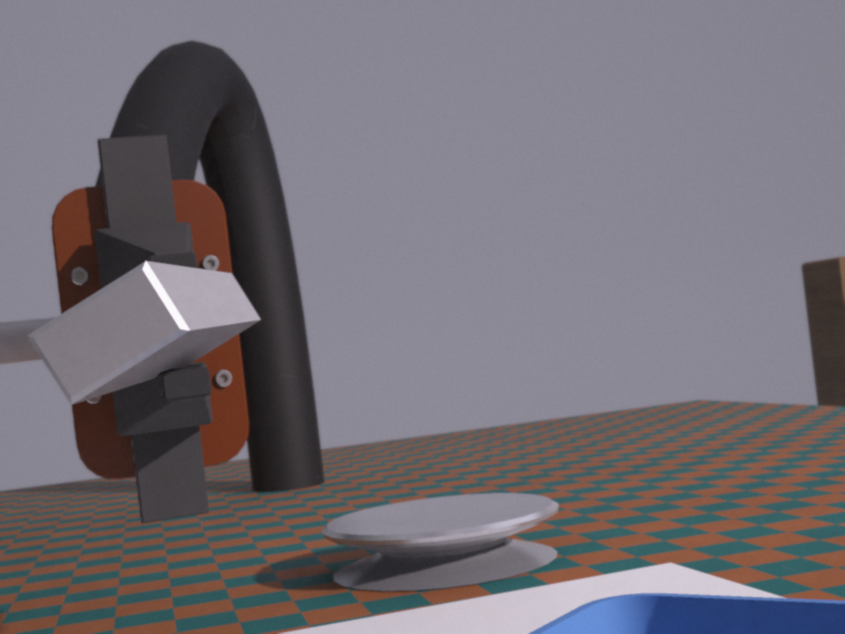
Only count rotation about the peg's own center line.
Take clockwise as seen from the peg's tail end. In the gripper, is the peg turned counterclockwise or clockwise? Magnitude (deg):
clockwise, 26°
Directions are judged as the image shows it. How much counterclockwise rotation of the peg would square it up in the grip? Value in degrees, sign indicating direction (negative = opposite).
-26
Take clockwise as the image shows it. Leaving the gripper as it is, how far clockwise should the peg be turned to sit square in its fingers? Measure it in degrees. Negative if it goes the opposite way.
26
